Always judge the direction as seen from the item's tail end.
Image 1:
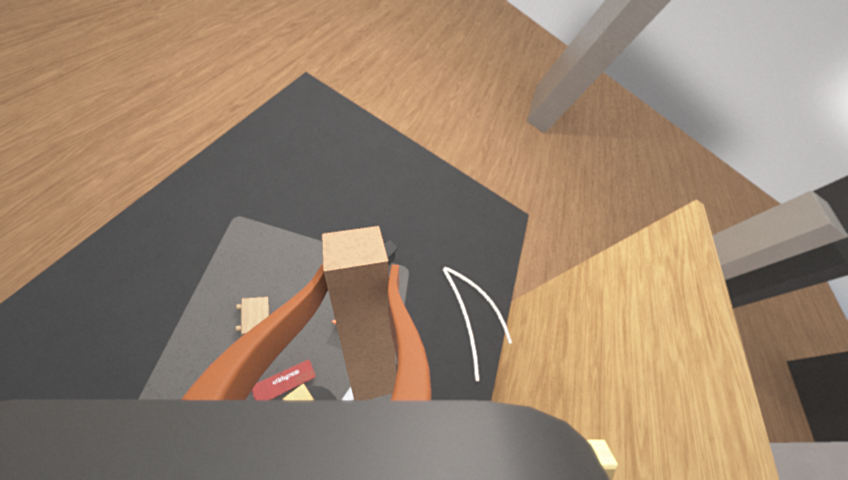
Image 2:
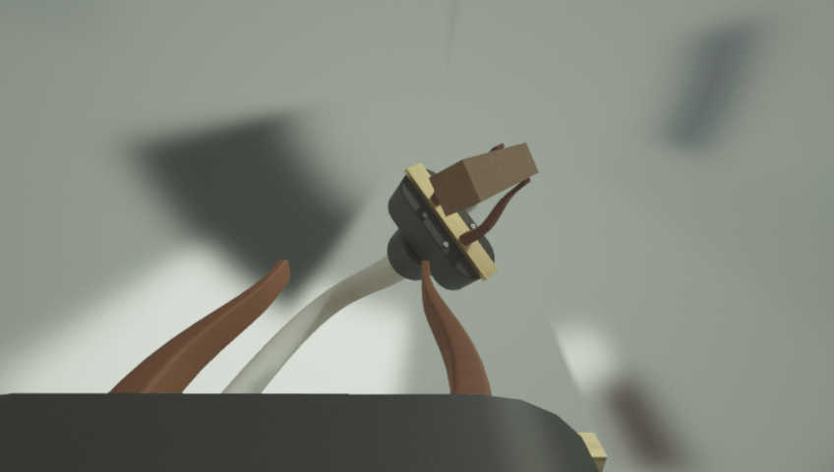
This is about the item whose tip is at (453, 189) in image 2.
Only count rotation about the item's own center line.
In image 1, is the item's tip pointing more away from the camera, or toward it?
Away
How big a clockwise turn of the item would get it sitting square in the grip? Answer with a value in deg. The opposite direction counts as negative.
+14
